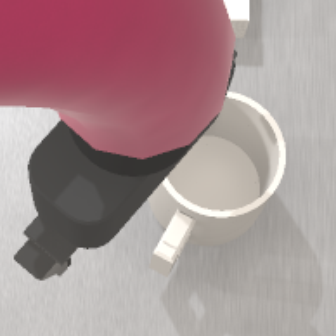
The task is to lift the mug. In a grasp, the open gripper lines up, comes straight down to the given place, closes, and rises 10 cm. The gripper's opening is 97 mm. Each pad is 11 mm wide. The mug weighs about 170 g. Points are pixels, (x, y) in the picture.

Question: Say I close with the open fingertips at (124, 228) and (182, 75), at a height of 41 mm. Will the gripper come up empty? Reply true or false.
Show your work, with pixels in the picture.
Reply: Way in: clear.
The fingers overlap it by 37 mm from their tips.
They meet a corner or a slope.
That's too steep for friction to hold.
Answer: true
